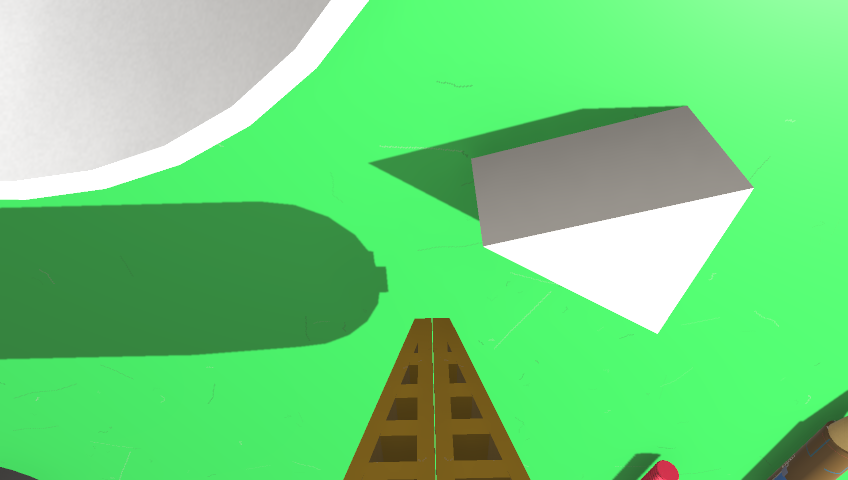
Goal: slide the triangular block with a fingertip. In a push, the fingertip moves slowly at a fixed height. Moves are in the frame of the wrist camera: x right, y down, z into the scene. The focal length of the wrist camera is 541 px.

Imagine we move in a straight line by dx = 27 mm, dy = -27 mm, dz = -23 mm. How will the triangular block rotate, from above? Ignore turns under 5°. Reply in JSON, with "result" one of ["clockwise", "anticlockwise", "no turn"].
{"result": "clockwise"}

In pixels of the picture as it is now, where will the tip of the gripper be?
(560, 235)

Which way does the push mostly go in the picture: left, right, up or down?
right

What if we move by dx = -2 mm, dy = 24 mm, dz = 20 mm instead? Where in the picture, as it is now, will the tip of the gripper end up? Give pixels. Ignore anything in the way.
(423, 409)

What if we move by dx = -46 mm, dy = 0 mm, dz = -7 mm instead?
(245, 345)

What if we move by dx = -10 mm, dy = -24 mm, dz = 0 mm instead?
(394, 244)

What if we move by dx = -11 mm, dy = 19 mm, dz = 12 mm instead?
(393, 400)

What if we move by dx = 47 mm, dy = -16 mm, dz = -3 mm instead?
(619, 278)

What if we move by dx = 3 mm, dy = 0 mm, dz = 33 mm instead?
(440, 320)
